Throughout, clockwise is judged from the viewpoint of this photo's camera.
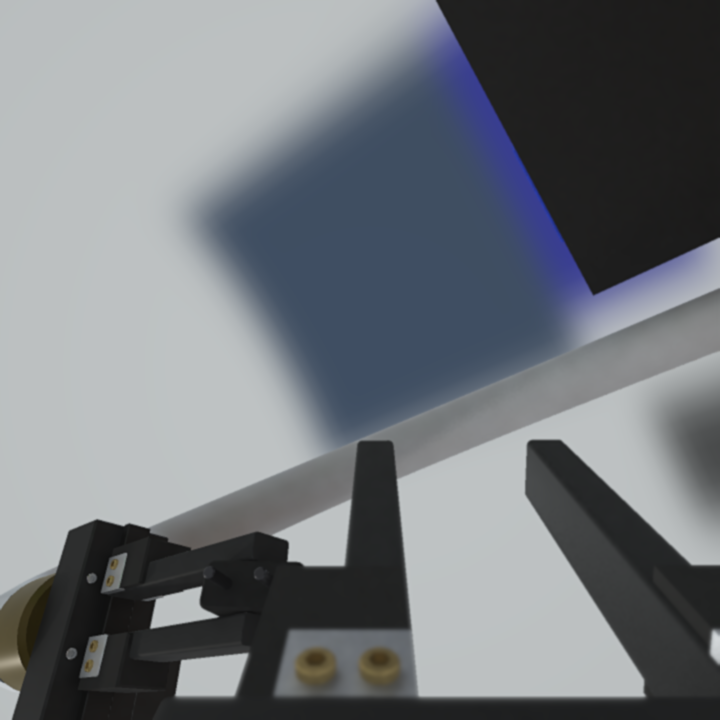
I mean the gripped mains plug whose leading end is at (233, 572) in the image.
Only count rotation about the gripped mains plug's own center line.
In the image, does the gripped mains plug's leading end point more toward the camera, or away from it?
toward
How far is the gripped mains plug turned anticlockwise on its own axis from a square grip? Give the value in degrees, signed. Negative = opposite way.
-2.4
